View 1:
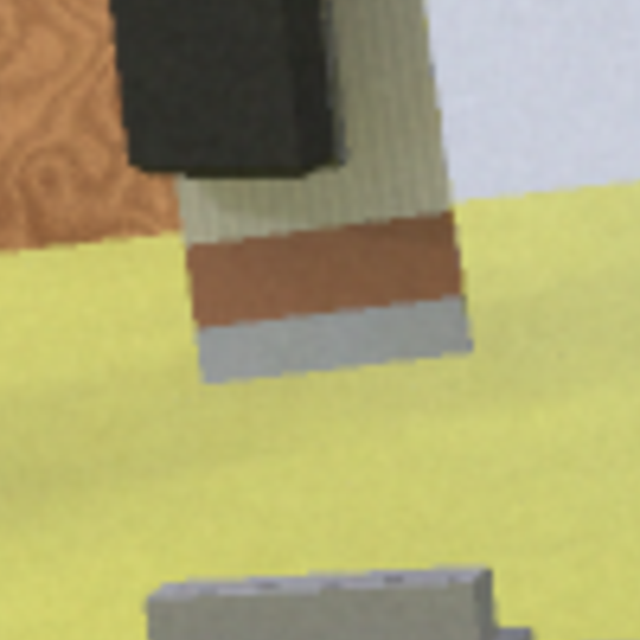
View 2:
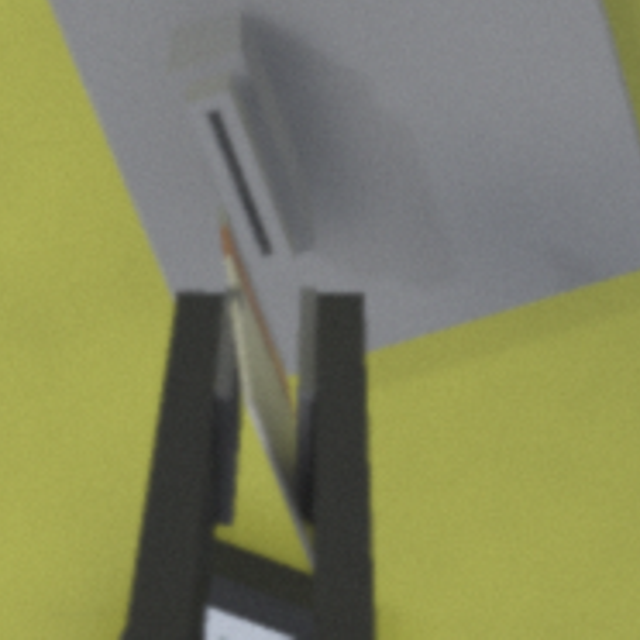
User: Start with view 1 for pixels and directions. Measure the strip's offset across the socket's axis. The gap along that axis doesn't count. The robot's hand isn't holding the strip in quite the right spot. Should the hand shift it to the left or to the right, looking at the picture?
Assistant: It should shift it to the left.
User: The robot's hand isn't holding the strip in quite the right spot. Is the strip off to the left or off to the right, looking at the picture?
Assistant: It's off to the right.
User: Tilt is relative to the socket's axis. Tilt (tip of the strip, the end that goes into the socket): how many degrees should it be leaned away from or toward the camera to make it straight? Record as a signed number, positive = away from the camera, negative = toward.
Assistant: 6.9°
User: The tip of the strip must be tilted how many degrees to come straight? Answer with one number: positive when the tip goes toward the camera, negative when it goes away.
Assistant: -6.9°
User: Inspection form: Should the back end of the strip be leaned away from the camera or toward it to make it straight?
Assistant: The back end should be leaned 6.9° toward the camera.
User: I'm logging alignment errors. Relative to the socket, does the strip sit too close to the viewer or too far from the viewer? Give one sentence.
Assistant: It sits too close to the viewer.
